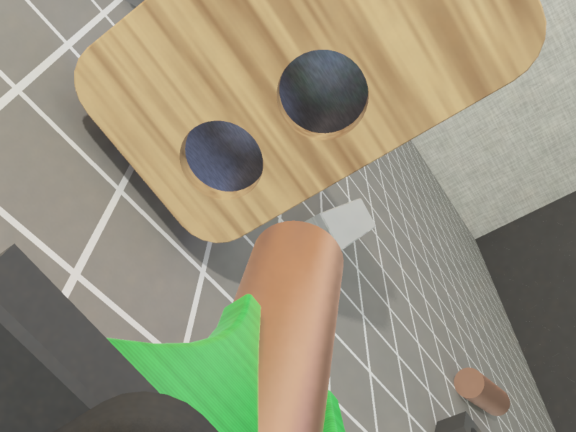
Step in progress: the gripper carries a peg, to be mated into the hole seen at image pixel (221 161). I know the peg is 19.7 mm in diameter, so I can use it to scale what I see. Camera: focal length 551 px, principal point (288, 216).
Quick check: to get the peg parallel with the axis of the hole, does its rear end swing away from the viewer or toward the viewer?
Toward
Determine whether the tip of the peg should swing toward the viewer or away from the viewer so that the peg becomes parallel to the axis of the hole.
Away
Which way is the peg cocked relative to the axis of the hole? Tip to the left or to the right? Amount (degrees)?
1° right
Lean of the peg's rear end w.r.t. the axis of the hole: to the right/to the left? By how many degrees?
1° left
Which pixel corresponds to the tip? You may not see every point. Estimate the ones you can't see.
(297, 259)
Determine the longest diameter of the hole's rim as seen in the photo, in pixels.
86
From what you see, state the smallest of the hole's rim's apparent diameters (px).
76
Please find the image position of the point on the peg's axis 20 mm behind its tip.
(282, 323)
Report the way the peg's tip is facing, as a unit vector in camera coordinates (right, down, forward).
[0.16, -0.52, 0.84]
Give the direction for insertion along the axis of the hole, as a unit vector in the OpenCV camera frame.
[0.11, -0.46, 0.88]
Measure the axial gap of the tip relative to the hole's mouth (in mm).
34.0
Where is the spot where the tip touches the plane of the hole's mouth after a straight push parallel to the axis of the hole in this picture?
(309, 192)
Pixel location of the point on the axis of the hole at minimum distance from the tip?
(186, 221)
